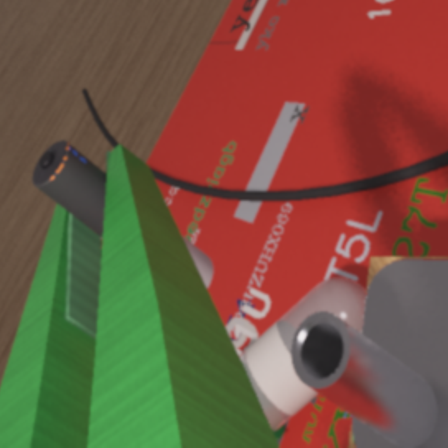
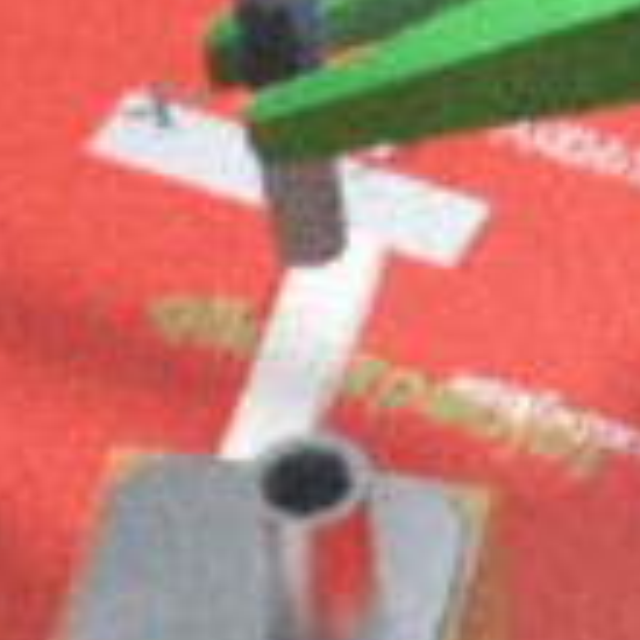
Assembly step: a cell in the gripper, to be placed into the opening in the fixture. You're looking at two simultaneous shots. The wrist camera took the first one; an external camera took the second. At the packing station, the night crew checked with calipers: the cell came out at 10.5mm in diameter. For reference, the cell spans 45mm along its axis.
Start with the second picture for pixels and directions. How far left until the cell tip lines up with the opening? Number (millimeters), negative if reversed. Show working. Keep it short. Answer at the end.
Tip at [311, 245], opening at [306, 478]
Gap along the axis ≈ 42.8 mm
Pushed straight in, it lands at [338, 465]
Its miss has a component of 34.0 px right
Scale that way ≈ 7.29 px/mm
Offset = 34.0 / 7.29 = 4.7 mm
Final answer: +4.7
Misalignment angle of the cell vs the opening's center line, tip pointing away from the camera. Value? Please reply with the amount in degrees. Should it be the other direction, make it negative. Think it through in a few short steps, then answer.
If it were straight, the cell would be seen about 45° from end-on
It's seen about 48° from end-on
Its back end leans 48 - 45 = 3° away from the camera, so its tip points toward the camera
Final answer: -3
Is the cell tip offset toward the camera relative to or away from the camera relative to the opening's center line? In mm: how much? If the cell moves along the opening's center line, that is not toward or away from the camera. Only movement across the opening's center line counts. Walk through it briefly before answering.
The second picture: tip at [311, 245], opening at [306, 478]
The first picture: tip at [195, 277], opening at [319, 348]
Let g be the gap along the axis, d the offset away from the second picture's camera, and s the offset to the right in the second picture
s ≈ 4.7 mm
In the second picture it looks 29.9 mm out along the axis: 0.67 g + 0.74 d = 29.9
In the first picture it looks 26.5 mm out along the axis: 0.69 g - 0.57 d - 0.45 s = 26.5
Solving: g = 42.8 mm, d = 1.6 mm
Final answer: away, 1.6 mm
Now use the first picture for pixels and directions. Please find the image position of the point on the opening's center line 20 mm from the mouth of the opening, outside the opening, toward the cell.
[261, 308]
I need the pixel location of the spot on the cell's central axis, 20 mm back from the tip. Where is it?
[131, 227]
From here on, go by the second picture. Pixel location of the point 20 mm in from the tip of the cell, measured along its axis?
[293, 128]
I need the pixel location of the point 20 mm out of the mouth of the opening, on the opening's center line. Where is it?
[292, 379]
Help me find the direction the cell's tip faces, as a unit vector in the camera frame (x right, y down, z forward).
[0.10, 0.64, 0.77]
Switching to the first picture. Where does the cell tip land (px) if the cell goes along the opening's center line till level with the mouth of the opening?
[327, 368]
